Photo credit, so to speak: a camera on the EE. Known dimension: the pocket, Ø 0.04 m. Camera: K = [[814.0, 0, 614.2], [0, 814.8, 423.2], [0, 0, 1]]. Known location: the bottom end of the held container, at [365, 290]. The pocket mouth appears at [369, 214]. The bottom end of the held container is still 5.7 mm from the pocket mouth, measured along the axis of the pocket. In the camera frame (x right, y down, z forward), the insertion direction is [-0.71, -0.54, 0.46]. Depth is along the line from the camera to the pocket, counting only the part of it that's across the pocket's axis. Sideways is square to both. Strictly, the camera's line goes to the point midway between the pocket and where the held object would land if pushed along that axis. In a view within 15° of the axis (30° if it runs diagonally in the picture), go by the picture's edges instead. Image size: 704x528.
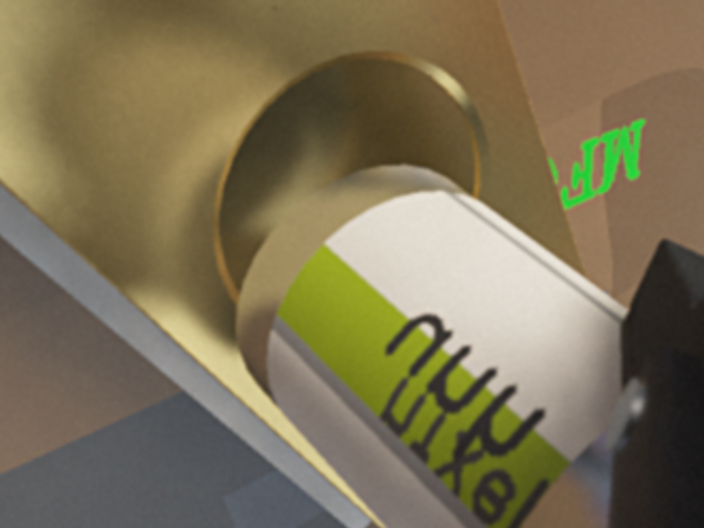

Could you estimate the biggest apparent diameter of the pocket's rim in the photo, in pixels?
296 px
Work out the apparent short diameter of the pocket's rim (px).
241 px
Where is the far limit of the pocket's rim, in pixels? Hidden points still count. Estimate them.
[447, 280]
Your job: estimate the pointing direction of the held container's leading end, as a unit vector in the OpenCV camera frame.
[-0.69, -0.57, 0.44]
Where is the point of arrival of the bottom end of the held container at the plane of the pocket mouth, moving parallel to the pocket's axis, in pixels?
[342, 271]
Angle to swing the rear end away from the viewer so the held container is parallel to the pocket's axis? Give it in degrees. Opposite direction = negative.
-1.3
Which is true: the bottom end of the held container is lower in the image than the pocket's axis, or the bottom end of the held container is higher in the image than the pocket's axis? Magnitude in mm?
Lower, 9 mm
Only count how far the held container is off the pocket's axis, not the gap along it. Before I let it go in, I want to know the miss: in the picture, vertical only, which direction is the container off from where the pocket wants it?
Down
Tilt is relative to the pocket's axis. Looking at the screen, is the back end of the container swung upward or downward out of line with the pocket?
downward
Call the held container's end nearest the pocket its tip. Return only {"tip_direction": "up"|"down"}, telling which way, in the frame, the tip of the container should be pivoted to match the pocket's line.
{"tip_direction": "down"}
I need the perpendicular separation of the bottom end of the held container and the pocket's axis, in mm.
9 mm
